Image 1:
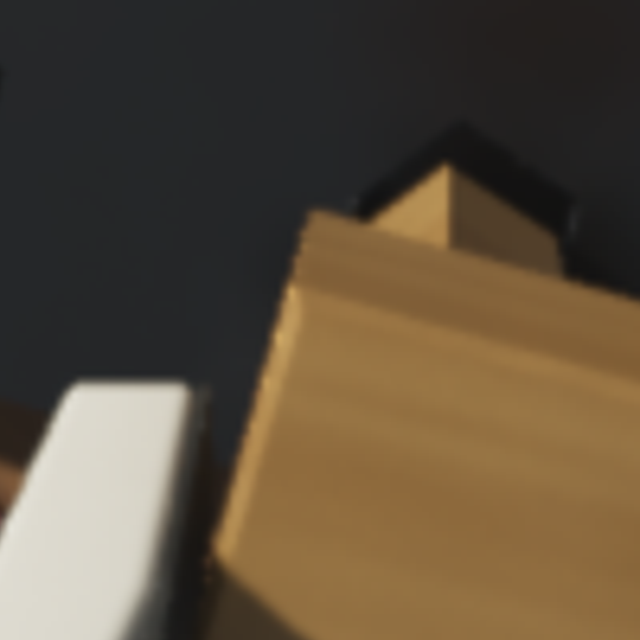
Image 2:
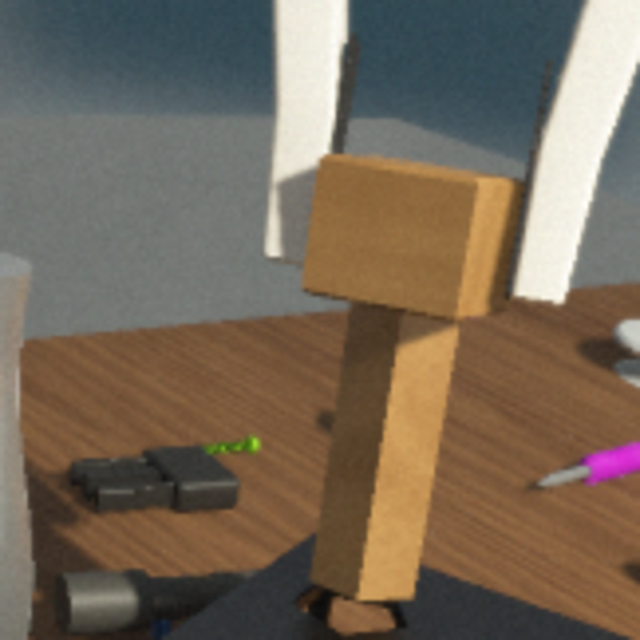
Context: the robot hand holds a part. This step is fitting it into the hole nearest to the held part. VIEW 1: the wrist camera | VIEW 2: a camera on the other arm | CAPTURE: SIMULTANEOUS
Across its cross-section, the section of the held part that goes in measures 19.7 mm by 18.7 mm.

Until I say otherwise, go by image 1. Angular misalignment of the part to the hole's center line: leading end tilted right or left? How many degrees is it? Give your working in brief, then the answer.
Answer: Leading end at [450, 274]
50 mm back along its center line: [451, 435]
If it were straight, that would be at [424, 341]
The difference has a component of 27.1 px right
At about 13.59 px/mm, that's 27.1 / 13.59 = 2.0 mm
Its back end leans asin(2.0 / 50) = 2° that way, so its leading end points left
Answer: 2 degrees left

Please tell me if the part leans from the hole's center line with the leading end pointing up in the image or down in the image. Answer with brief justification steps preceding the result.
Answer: Leading end at [450, 274]
50 mm back along its center line: [451, 435]
If it were straight, that would be at [424, 341]
The difference has a component of 94.6 px down in the image
At about 13.5 px/mm, that's 94.6 / 13.5 = 7.0 mm
Its back end leans asin(7.0 / 50) = 8° that way, so its leading end points up in the image
Answer: Up

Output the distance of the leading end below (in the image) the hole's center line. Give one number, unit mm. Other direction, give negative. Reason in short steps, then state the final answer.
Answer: Leading end at [450, 274], hole at [464, 243]
Gap along the axis ≈ 3.7 mm
Pushed straight in, it lands at [452, 270]
Its miss has a component of 27.0 px down in the image
Scale that way ≈ 10.43 px/mm
Offset = 27.0 / 10.43 = 2.6 mm
Answer: 2.6
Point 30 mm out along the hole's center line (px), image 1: [452, 274]
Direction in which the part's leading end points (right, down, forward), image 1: [0.00, -0.21, 0.98]
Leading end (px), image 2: [362, 584]
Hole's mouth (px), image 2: [351, 605]
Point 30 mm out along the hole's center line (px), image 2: [379, 459]
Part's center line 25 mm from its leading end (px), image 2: [383, 456]
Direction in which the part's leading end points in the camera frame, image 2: [-0.14, 0.94, 0.31]
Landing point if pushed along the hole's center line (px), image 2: [359, 601]

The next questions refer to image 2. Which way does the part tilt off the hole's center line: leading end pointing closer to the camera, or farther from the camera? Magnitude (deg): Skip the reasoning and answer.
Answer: 8 degrees closer

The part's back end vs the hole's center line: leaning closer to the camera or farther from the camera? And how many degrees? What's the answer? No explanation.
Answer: 8 degrees farther

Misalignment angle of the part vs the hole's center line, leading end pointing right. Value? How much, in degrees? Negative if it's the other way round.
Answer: 2

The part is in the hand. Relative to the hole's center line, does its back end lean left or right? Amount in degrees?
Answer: 2 degrees left
